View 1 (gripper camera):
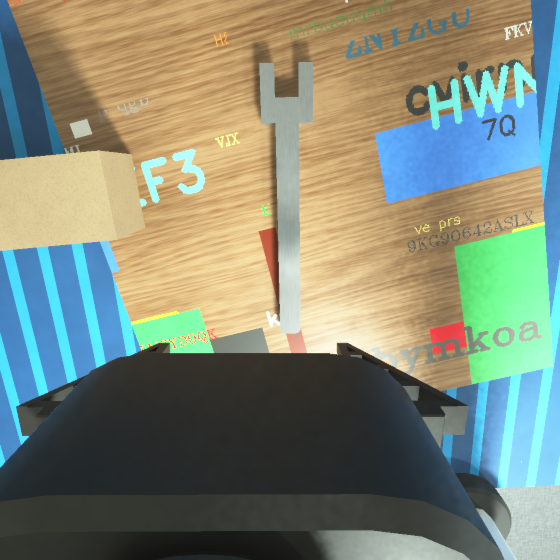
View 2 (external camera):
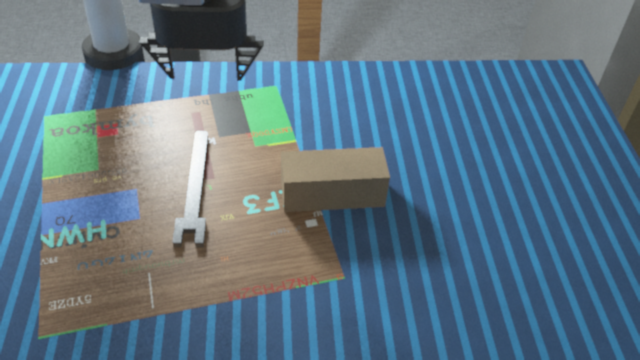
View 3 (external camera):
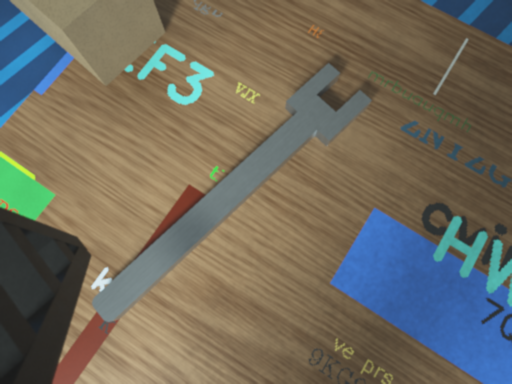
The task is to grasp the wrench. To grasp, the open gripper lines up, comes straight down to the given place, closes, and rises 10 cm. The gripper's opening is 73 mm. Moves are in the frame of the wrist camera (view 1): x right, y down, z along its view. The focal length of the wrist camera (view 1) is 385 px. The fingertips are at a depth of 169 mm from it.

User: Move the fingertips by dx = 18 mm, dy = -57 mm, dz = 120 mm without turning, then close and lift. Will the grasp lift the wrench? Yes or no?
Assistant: Yes
